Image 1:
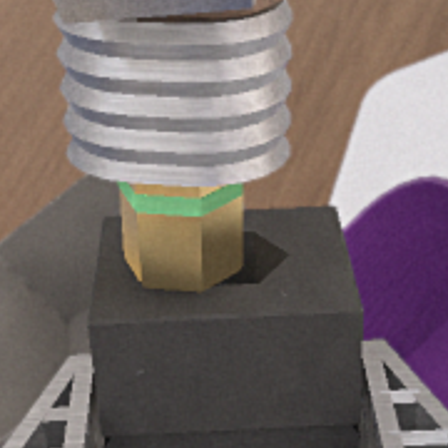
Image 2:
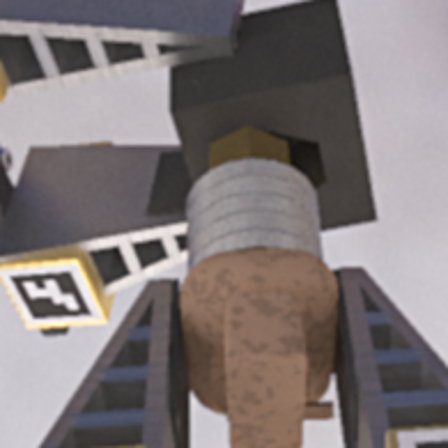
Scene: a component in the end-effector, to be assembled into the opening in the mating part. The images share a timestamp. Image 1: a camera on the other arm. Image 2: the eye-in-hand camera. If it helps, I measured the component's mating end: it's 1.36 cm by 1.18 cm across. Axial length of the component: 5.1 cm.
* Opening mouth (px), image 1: (222, 258)
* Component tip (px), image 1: (183, 266)
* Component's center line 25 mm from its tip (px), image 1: (174, 44)
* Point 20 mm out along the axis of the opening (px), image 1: (213, 88)
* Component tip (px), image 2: (248, 159)
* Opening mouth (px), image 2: (279, 171)
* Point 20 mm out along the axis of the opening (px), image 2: (290, 259)
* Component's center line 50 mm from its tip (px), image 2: (265, 426)
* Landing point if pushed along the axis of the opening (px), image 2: (247, 154)
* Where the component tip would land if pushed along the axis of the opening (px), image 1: (183, 276)
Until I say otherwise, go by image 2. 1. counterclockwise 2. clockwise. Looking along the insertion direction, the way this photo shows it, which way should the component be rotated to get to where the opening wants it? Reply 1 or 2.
1
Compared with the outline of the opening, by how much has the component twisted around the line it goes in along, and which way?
Clockwise, 12°.
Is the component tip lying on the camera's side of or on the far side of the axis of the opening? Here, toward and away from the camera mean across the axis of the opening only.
Camera's side
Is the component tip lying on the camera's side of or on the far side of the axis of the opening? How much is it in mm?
Camera's side, 3.9 mm
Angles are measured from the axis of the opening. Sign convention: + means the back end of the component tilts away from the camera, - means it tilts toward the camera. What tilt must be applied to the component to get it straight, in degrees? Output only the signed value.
-2
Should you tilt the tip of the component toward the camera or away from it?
away
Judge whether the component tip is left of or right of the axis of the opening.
Left
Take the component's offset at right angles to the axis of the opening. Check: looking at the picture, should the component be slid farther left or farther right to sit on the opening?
Farther right
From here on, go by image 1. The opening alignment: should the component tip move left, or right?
Right
